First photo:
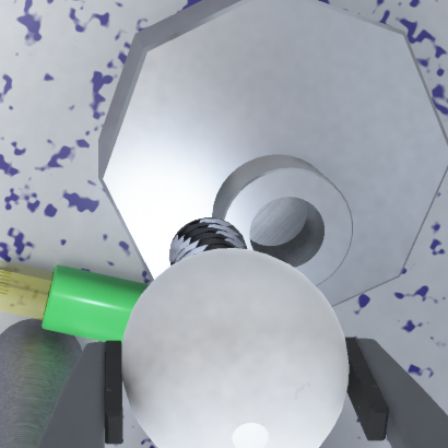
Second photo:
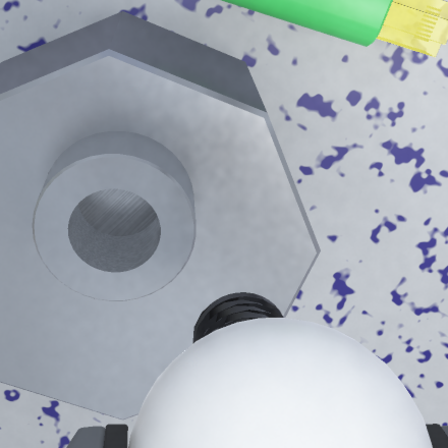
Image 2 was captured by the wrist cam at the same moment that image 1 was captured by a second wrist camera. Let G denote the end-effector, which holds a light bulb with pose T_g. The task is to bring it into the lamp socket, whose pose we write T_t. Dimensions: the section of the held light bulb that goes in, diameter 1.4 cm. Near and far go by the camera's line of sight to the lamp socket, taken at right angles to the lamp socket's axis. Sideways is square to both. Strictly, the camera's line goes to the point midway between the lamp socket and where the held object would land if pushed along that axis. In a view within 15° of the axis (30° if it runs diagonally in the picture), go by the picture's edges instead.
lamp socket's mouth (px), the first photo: (287, 233)
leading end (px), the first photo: (207, 250)
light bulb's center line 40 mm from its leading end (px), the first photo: (241, 397)
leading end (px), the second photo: (240, 335)
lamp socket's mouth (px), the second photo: (114, 231)
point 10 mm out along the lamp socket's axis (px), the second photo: (110, 259)
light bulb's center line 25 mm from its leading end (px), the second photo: (267, 433)
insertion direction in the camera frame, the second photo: [-0.04, -0.36, 0.93]
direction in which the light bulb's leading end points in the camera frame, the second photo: [-0.07, -0.22, 0.97]
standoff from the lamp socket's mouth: 23 mm
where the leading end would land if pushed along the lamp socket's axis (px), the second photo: (228, 260)
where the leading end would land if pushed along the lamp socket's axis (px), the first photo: (192, 212)
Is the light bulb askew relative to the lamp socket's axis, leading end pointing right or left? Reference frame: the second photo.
left
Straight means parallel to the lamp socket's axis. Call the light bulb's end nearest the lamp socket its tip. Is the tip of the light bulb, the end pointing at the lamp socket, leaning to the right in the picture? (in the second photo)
No
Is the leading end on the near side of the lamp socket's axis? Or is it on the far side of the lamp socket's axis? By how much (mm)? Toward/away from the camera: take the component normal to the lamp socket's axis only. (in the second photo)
far side, 6 mm
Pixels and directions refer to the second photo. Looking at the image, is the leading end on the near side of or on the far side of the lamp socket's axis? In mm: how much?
far side, 6 mm
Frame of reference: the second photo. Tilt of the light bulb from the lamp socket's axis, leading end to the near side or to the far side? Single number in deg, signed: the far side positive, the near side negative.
8
